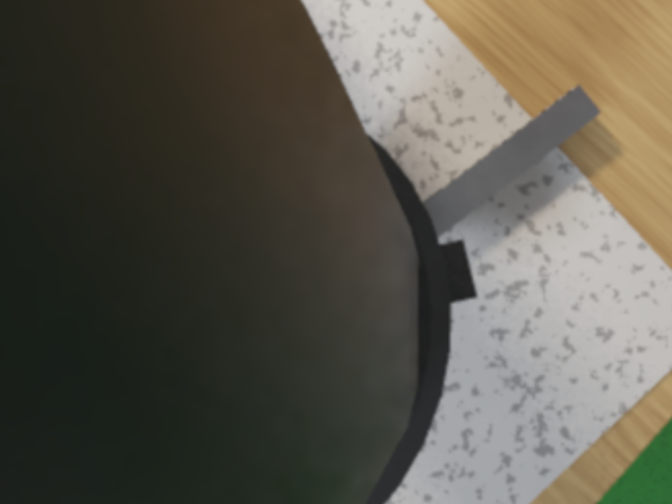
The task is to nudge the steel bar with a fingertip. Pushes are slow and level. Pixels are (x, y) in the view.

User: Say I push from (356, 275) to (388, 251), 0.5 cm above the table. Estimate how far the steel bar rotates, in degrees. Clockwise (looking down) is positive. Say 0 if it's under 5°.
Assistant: 0
